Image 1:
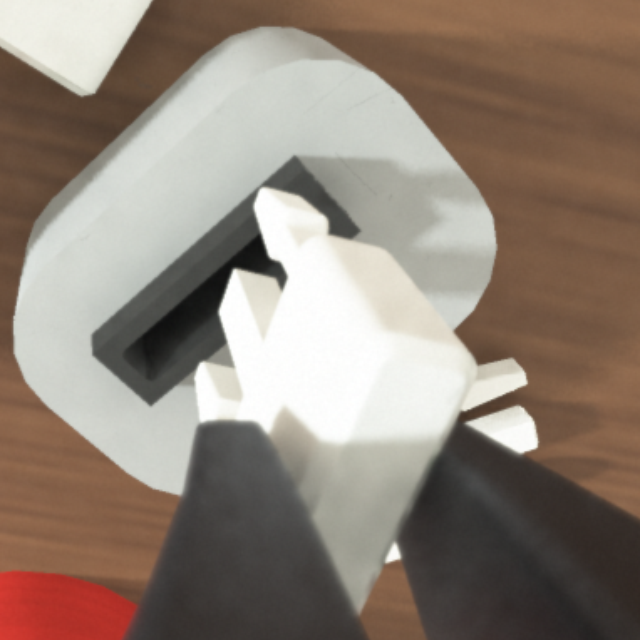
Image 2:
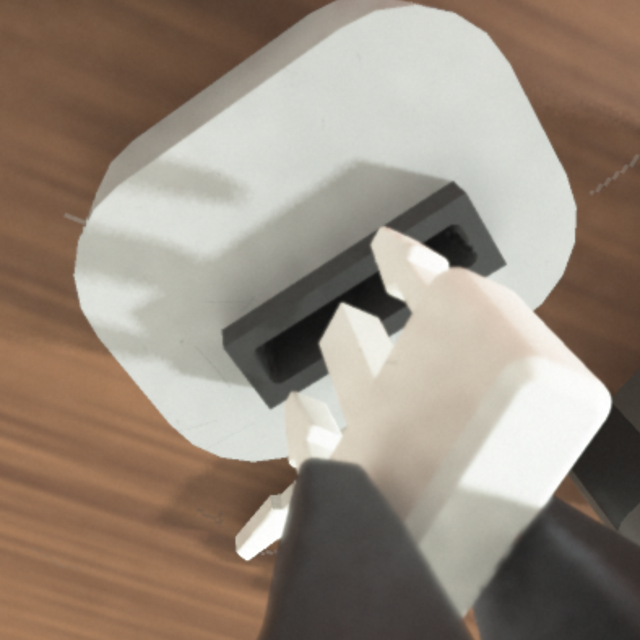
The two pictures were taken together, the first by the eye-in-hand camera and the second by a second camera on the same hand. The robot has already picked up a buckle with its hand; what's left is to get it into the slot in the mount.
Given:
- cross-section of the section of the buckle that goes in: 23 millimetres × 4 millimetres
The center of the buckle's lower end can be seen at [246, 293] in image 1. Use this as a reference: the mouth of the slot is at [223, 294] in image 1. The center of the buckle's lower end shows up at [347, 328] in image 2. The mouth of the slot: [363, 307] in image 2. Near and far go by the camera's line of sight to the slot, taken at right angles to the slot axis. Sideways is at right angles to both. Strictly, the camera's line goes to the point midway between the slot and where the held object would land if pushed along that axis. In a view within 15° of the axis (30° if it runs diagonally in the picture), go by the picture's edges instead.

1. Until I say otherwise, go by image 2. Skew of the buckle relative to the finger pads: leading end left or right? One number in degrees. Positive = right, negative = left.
0
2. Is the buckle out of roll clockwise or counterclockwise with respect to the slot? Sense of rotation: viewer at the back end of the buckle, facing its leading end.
Counterclockwise
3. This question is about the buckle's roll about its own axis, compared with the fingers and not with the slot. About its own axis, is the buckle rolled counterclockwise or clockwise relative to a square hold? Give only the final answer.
Clockwise
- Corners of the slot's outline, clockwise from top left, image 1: [118, 354], [301, 196], [333, 231], [151, 384]
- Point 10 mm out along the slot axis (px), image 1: [239, 341]
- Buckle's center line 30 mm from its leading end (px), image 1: [320, 487]
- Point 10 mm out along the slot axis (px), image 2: [383, 349]
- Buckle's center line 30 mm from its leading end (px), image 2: [425, 511]
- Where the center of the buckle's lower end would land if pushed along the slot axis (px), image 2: [343, 317]
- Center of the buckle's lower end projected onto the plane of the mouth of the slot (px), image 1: [241, 281]
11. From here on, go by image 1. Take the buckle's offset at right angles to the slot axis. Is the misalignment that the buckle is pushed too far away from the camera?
No
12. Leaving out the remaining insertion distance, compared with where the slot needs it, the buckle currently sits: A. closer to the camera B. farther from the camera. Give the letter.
A
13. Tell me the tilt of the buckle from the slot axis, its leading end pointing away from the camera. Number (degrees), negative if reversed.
0
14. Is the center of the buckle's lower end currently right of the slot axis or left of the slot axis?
Right
